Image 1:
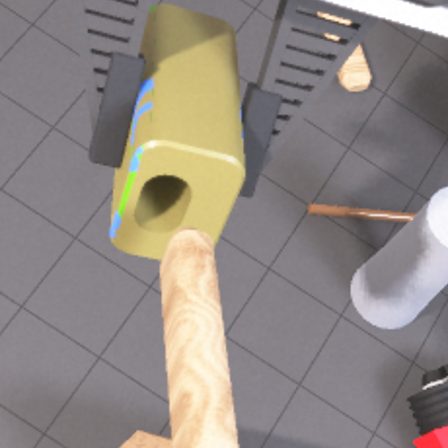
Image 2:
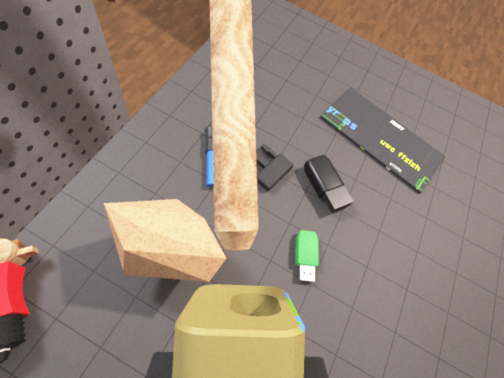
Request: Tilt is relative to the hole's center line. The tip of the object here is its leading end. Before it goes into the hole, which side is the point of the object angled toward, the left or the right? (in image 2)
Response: It's angled toward the right.
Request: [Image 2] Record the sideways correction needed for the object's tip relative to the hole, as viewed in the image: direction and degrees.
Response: Left, 4°
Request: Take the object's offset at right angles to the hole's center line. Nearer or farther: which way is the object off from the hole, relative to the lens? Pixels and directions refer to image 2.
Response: Nearer
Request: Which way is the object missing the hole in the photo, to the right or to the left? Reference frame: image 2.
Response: It's missing it to the left.
